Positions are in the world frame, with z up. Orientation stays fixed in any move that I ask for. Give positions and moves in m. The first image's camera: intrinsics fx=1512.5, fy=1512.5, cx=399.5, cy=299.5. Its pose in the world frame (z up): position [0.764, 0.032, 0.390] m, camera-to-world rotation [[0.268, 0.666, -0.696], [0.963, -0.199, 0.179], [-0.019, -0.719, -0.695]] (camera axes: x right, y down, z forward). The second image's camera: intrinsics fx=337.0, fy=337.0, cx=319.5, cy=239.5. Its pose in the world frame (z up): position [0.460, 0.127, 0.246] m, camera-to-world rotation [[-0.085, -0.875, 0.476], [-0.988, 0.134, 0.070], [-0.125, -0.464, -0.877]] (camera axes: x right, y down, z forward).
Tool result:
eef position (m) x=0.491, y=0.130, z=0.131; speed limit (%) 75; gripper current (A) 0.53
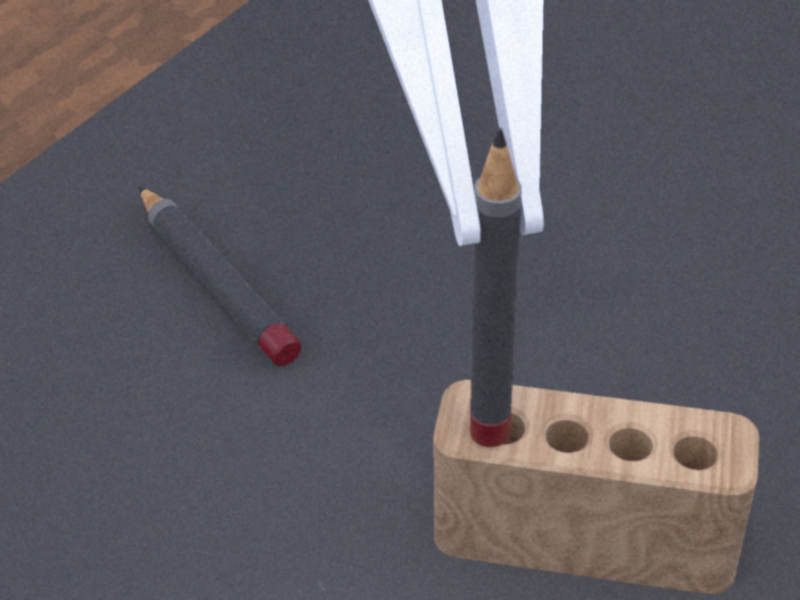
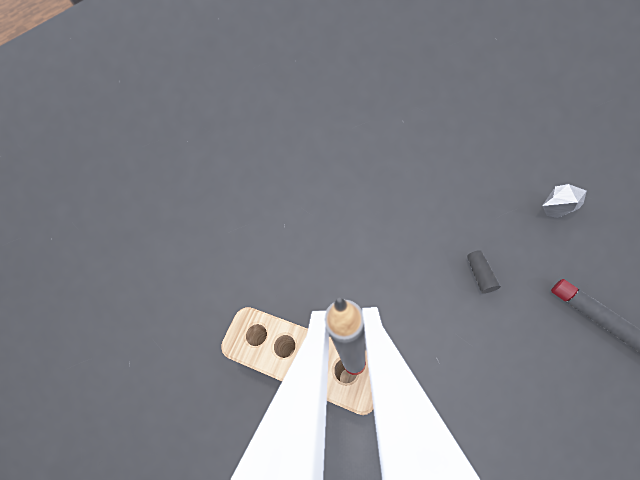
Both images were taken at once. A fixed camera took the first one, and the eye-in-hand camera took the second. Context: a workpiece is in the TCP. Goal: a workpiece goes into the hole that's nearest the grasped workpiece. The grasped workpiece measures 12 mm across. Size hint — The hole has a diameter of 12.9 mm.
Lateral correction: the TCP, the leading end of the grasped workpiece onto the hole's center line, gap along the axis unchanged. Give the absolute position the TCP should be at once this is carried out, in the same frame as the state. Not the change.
x=0.488, y=0.135, z=0.131
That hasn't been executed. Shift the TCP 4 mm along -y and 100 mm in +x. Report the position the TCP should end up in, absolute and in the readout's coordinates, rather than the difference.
x=0.591, y=0.126, z=0.131
